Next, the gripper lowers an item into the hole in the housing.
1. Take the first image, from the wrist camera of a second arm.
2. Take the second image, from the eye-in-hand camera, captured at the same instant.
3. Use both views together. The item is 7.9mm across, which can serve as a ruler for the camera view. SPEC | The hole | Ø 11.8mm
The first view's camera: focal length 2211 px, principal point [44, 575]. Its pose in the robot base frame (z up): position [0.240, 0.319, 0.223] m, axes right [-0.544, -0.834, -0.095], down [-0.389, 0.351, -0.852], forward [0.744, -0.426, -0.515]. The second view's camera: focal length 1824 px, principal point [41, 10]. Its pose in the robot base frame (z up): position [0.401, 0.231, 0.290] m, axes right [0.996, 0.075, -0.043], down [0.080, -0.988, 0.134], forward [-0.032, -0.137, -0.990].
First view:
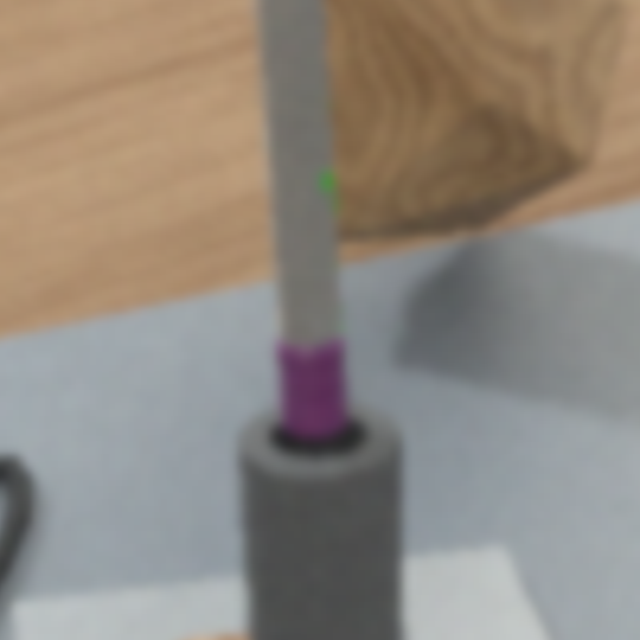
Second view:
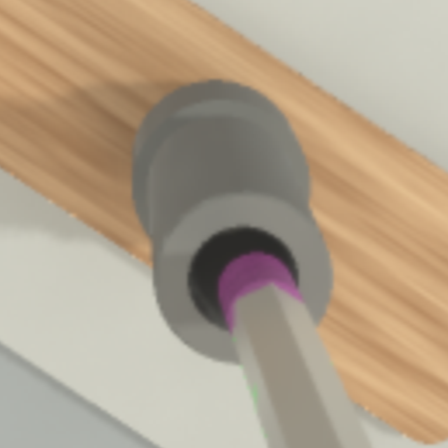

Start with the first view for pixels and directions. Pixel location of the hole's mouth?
[318, 434]
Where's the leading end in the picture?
[315, 427]
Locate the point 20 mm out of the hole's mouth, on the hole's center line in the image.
[313, 275]
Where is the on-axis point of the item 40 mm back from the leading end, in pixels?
[294, 91]
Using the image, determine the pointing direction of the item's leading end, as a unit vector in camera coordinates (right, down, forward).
[0.12, 0.87, 0.48]
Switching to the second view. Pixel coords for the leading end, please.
[255, 286]
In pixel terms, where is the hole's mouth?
[243, 279]
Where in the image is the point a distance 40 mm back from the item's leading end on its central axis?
[309, 424]
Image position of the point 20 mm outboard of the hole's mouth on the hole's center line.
[257, 338]
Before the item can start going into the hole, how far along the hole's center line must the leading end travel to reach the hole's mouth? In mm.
0 mm
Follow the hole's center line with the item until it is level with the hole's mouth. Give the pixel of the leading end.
[254, 286]
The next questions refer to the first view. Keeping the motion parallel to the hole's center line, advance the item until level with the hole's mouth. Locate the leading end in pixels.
[315, 429]
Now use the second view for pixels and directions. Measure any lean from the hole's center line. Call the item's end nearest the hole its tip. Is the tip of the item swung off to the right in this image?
No.
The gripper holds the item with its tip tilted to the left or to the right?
The tip is tilted to the left.
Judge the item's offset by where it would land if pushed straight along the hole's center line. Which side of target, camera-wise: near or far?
Far.
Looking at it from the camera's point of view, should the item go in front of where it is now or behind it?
front
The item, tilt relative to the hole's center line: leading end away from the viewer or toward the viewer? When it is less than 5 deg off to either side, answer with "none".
none
